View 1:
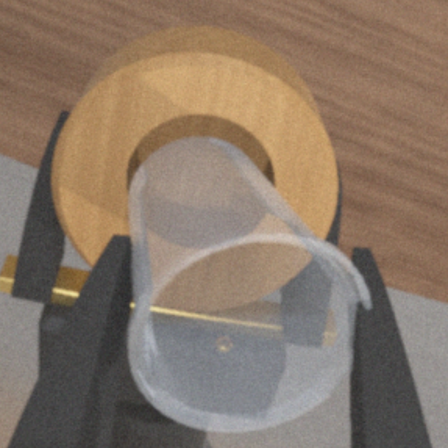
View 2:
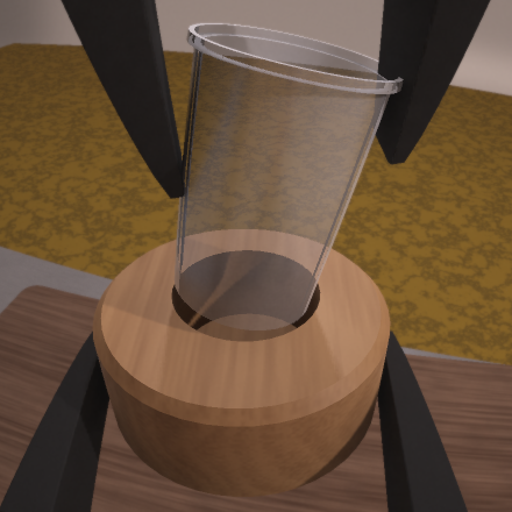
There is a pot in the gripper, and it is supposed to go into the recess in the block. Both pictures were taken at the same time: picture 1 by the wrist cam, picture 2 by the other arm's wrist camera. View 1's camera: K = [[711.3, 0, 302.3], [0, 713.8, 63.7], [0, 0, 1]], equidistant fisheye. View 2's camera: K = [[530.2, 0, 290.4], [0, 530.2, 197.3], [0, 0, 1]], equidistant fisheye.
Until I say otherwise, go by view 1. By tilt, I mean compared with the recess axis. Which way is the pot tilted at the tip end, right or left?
Left
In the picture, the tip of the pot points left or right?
left
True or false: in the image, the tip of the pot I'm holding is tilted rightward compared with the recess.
False
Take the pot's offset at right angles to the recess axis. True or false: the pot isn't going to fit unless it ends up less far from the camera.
True
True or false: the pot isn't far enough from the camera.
False
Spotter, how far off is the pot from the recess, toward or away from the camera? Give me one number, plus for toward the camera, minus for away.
-2.3 mm
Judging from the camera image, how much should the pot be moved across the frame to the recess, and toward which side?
0.8 mm toward the right
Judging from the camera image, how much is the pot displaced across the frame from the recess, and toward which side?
0.8 mm toward the left
